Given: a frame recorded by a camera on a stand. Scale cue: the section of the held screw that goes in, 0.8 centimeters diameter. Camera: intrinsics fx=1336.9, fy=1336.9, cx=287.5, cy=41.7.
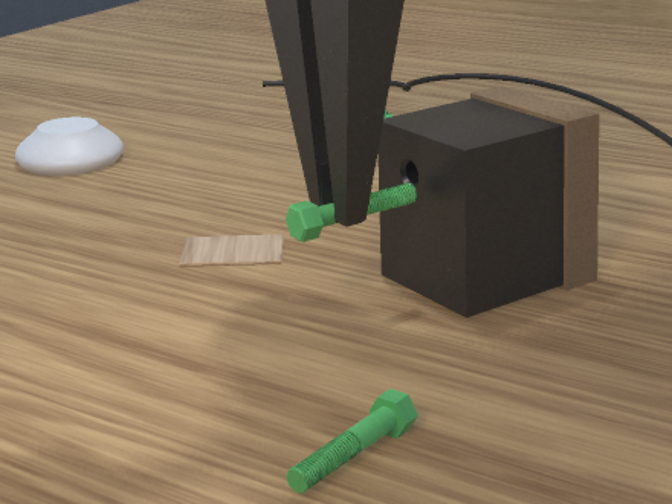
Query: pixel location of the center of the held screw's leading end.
(410, 192)
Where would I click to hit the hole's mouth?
(409, 173)
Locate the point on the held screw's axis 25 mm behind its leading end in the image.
(358, 206)
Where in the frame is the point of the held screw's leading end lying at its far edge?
(405, 194)
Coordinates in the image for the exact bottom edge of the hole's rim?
(412, 184)
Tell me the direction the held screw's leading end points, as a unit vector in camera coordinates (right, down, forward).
[0.84, -0.15, 0.53]
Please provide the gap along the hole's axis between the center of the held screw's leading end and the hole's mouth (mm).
5.2
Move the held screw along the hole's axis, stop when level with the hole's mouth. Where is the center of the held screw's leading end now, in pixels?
(421, 189)
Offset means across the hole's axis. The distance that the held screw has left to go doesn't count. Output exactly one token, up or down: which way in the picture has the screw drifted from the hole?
down
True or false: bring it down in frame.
False
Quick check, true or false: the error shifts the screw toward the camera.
True
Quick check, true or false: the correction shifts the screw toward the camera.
False
